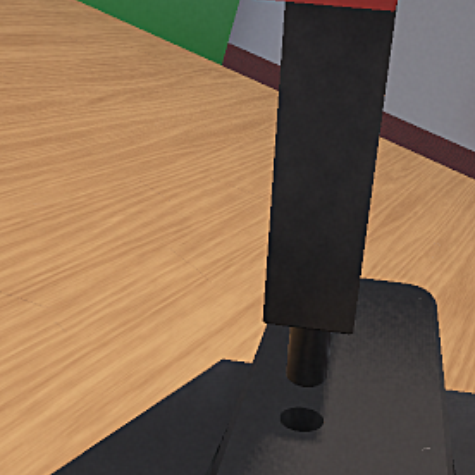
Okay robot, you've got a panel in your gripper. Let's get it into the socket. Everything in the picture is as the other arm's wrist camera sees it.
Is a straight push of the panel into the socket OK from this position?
Yes. It's lined up and straight, so slide it straight in.
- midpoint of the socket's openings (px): [318, 345]
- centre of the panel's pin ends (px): [321, 310]
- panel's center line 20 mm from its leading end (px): [334, 192]
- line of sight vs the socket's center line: 62.9°
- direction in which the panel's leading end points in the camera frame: [-0.07, 0.88, 0.46]
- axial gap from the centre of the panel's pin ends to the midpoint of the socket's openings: 6.6 mm
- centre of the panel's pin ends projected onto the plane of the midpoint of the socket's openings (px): [318, 345]
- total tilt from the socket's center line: 0.0°
